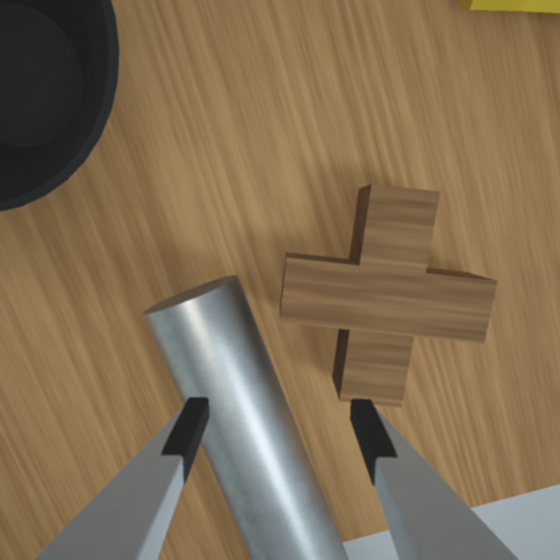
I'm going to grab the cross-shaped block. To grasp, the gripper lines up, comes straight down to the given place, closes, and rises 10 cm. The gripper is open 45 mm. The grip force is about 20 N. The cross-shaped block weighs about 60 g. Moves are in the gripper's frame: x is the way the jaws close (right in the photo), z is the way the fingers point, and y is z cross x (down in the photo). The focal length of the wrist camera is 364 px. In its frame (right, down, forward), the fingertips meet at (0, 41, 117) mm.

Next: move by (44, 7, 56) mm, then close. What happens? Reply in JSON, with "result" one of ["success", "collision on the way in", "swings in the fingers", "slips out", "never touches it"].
{"result": "success"}

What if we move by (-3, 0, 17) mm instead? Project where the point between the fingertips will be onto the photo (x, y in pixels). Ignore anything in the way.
(270, 384)

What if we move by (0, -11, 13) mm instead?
(280, 361)

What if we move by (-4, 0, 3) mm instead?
(267, 404)
